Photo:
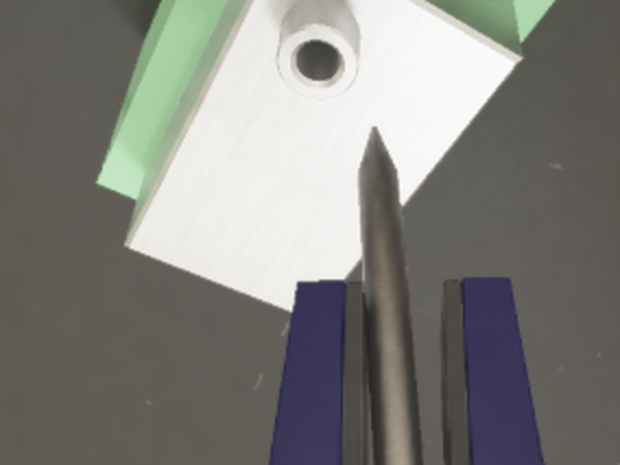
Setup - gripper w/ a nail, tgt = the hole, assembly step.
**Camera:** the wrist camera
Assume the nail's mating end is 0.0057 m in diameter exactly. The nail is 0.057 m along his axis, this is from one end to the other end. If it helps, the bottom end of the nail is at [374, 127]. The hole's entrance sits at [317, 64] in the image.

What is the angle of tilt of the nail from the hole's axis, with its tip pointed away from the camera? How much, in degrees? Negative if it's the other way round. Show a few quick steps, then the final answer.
If it were straight, the nail would be seen about 36° from end-on
It's seen about 47° from end-on
Its tail end leans 47 - 36 = 11° away from the camera, so its tip points towards the camera
Answer: -11
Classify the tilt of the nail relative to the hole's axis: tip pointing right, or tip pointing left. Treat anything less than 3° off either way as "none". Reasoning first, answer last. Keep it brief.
Tip at [374, 127]
30 mm back along its center line: [387, 311]
If it were straight, that would be at [369, 281]
The difference has a component of 21.9 px right
At about 8.25 px/mm, that's 21.9 / 8.25 = 2.7 mm
Its tail end leans asin(2.7 / 30) = 5° that way, so its tip points left
Answer: left
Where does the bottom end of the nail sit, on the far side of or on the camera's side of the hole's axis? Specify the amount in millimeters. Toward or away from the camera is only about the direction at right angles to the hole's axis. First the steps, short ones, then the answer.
Tip at [374, 127], hole at [317, 64]
Gap along the axis ≈ 11.4 mm
Pushed straight in, it lands at [375, 80]
Its miss has a component of 10.8 px away from the camera
Scale that way ≈ 6.05 px/mm
Offset = 10.8 / 6.05 = 1.8 mm
Answer: far side, 1.8 mm
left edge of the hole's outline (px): [295, 62]
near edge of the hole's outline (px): [318, 44]
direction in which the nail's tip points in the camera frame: [-0.07, -0.89, 0.46]
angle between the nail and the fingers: 3°
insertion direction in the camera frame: [0.00, -0.78, 0.63]
